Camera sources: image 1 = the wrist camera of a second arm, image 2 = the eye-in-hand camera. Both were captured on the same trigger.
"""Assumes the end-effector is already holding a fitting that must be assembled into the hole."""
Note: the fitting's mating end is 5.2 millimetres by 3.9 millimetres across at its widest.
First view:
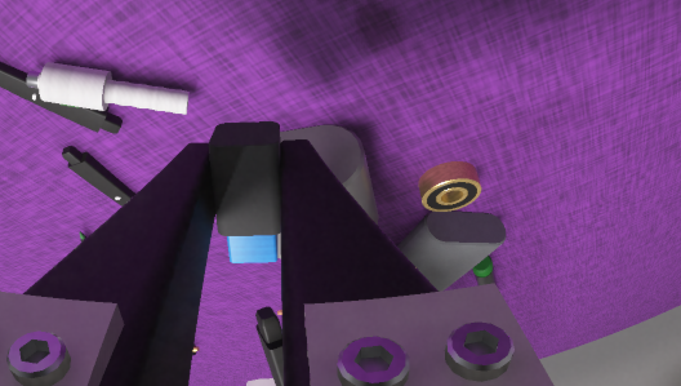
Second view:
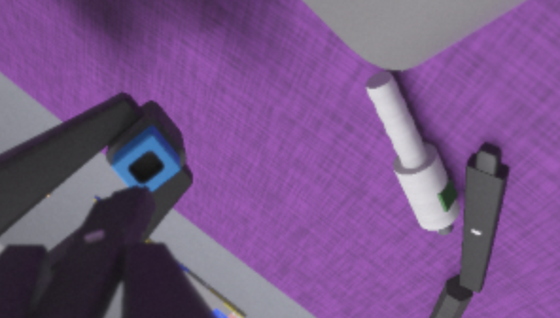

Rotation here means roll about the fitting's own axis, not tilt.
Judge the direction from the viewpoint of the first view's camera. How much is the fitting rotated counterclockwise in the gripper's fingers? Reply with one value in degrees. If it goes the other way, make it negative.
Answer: -17.8
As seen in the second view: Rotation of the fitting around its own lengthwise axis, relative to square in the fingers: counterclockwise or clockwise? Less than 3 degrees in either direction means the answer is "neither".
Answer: Counterclockwise
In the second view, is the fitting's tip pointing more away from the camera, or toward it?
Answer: Away
